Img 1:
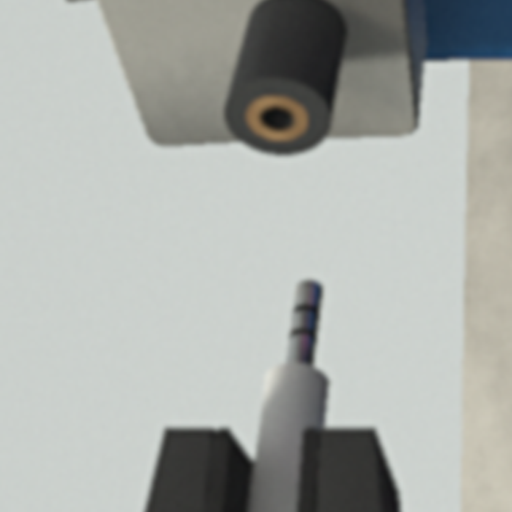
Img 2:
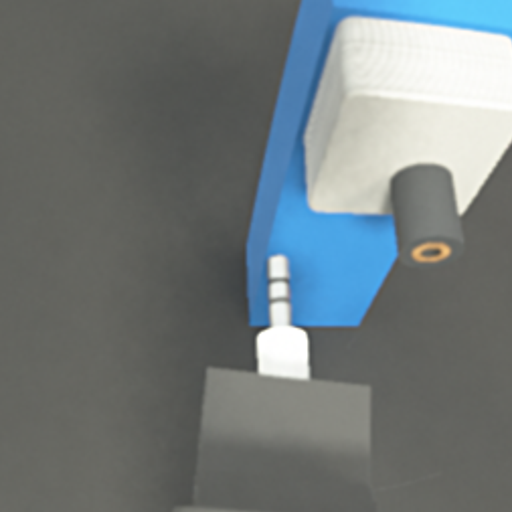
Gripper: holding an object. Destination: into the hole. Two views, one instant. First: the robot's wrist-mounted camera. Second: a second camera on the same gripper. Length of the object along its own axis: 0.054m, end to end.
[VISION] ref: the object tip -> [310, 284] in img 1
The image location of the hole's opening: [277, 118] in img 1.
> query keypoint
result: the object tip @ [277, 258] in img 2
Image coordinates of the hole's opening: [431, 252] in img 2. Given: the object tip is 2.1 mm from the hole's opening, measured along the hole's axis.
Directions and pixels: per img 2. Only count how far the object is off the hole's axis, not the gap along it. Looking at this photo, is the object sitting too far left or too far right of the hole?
It's sitting too far left.
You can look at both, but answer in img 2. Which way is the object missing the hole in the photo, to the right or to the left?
It's missing it to the left.
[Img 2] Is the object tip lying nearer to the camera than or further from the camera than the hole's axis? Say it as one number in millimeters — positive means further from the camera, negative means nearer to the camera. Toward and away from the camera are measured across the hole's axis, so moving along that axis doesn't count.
-7
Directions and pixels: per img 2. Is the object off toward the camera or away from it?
toward
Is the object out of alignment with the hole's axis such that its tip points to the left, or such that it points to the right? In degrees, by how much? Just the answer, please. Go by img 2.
0°
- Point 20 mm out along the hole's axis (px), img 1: [247, 266]
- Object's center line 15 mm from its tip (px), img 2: [282, 343]
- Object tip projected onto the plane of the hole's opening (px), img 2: [277, 247]
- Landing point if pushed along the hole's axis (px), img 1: [312, 271]
